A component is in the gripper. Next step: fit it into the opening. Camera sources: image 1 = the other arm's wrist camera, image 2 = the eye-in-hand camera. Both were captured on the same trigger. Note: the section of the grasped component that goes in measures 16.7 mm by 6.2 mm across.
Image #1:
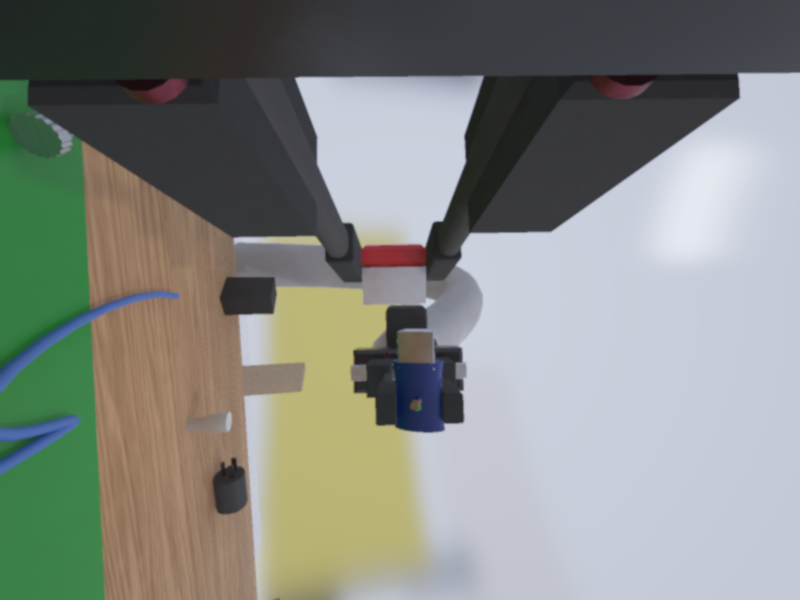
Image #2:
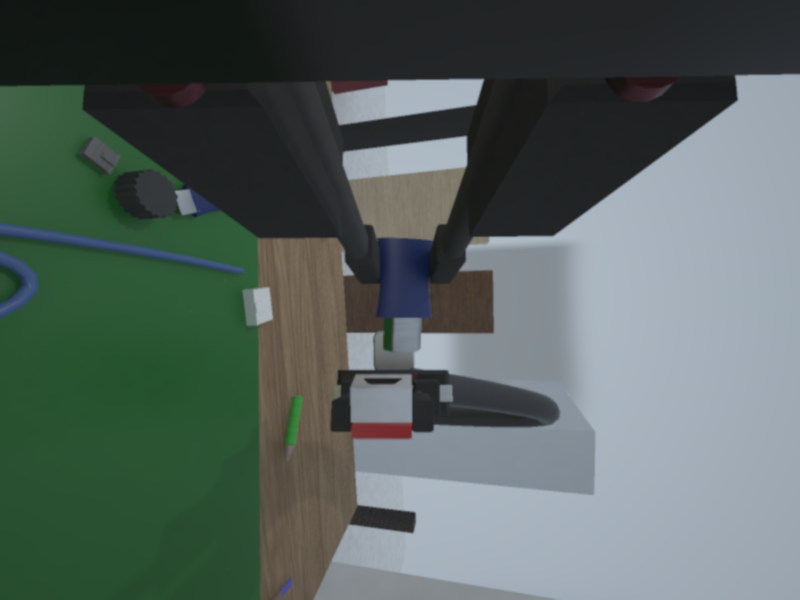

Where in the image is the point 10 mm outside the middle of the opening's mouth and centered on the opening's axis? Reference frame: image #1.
(395, 322)
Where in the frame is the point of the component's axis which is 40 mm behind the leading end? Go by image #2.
(405, 255)
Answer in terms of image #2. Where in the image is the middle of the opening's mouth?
(382, 381)
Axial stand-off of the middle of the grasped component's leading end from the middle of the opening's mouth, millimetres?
14.9 mm
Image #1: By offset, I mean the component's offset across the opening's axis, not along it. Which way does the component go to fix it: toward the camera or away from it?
Toward the camera, 3.7 mm.
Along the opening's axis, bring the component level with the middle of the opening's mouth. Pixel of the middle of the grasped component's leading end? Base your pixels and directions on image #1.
(415, 298)
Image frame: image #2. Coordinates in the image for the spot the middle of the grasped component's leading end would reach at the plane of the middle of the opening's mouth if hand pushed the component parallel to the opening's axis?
(403, 384)
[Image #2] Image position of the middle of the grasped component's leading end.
(403, 350)
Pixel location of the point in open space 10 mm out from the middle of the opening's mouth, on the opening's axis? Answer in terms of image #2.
(381, 359)
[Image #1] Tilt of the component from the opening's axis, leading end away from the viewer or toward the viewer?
Away
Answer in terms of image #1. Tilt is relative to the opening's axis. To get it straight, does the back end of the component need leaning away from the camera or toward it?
Away from the camera
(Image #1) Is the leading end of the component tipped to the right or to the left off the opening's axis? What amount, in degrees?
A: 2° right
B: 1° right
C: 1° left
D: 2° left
D
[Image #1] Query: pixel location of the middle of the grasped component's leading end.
(415, 330)
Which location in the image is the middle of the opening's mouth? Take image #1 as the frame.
(394, 300)
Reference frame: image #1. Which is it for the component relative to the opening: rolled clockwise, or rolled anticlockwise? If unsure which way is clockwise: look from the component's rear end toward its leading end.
Anticlockwise
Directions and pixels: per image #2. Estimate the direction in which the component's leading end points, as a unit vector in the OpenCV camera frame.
[-0.02, 1.00, 0.04]
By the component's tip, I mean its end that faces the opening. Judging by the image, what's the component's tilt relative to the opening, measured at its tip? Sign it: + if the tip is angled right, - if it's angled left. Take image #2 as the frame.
-2°
